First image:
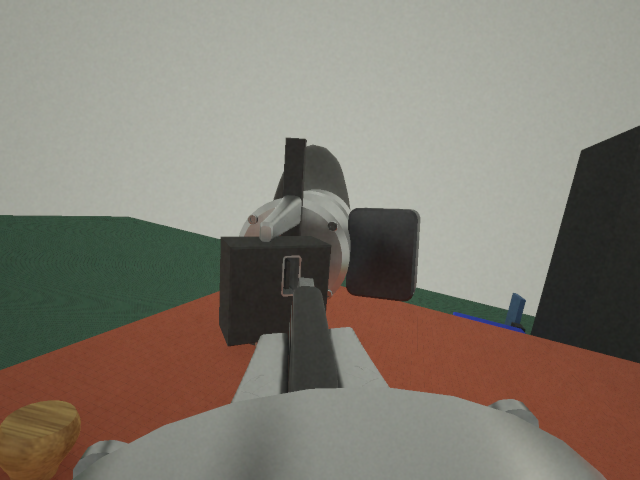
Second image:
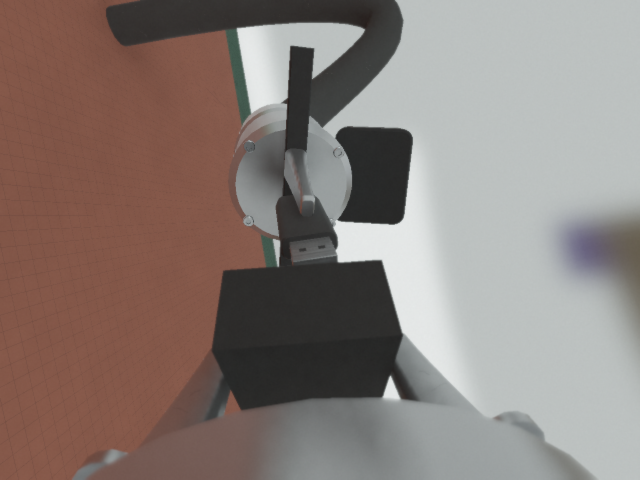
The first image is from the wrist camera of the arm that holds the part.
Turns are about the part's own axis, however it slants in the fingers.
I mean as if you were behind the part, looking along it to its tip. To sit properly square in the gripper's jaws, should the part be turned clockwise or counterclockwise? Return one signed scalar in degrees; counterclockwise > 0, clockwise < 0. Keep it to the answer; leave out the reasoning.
10
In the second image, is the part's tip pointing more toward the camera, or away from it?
toward
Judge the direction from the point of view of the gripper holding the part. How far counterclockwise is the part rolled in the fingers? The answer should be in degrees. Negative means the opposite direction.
-10
